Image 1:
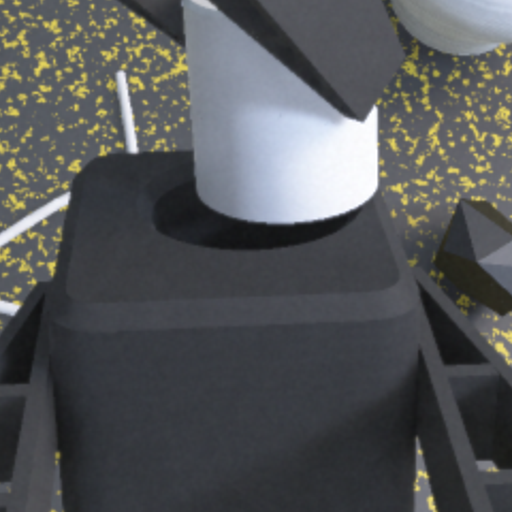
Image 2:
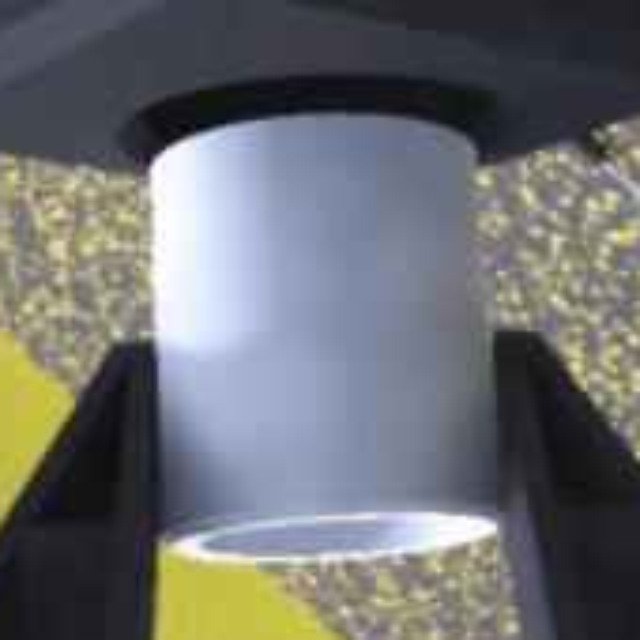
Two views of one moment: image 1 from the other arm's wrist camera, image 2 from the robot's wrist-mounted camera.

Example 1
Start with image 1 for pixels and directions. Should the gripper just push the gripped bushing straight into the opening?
No. Tilt the gripped bushing's back end 2° right, pivoting on its leading end. Move the gripped bushing 5 mm left and 4 mm toward the camera. Then slide it straight in.
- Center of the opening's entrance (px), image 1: [249, 198]
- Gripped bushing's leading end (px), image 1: [286, 181]
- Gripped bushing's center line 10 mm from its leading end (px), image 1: [283, 119]
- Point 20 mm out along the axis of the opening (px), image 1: [246, 67]
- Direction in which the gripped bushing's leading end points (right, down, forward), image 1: [0.06, 0.95, 0.30]
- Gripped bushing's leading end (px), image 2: [314, 164]
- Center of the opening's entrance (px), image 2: [321, 134]
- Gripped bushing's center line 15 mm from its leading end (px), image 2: [324, 345]
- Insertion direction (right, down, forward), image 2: [-0.04, -0.92, 0.38]
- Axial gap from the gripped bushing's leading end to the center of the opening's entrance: 1 mm
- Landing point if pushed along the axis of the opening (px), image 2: [314, 157]
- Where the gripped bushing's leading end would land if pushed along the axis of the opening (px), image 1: [286, 185]
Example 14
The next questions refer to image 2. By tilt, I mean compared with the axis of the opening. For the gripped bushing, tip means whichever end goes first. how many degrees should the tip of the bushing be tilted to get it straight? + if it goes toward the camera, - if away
+2°
